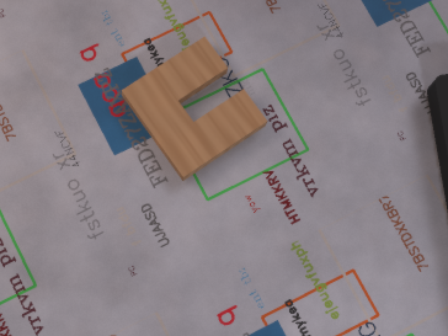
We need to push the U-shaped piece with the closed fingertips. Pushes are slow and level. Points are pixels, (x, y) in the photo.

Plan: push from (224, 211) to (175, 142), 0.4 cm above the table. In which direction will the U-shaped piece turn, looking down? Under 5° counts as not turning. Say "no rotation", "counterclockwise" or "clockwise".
clockwise
